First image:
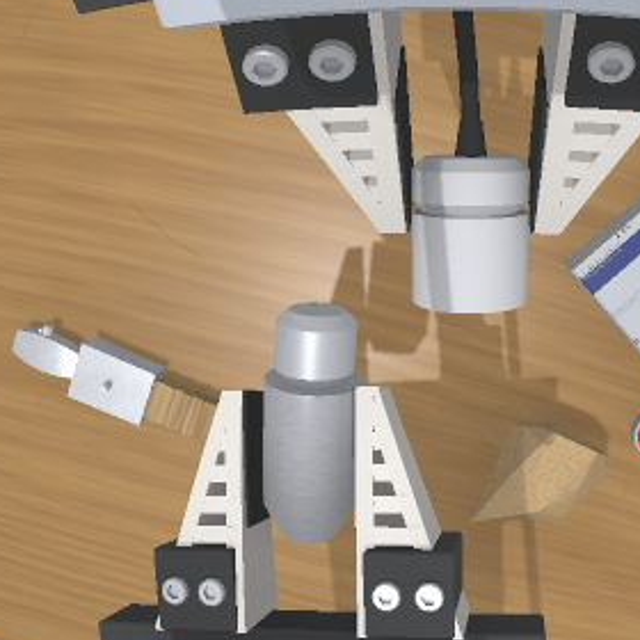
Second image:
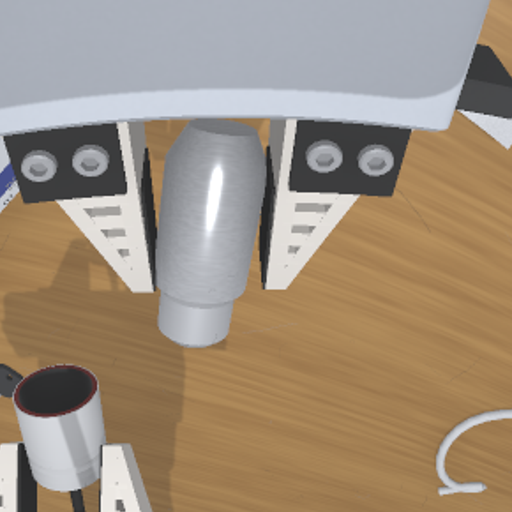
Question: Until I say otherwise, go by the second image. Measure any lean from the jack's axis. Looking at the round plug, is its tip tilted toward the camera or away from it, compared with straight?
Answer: away
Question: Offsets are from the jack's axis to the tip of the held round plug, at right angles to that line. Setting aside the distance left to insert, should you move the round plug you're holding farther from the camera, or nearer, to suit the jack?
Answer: Nearer
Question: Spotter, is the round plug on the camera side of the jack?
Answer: No
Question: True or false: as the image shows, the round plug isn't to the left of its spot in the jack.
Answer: True
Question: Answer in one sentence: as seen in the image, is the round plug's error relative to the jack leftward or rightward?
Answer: Its error is rightward.
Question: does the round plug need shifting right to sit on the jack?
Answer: no
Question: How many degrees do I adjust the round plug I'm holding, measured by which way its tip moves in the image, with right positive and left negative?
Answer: 6°
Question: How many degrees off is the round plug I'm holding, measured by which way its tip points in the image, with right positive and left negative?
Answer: -6°
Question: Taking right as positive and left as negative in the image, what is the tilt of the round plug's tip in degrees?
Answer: -6°
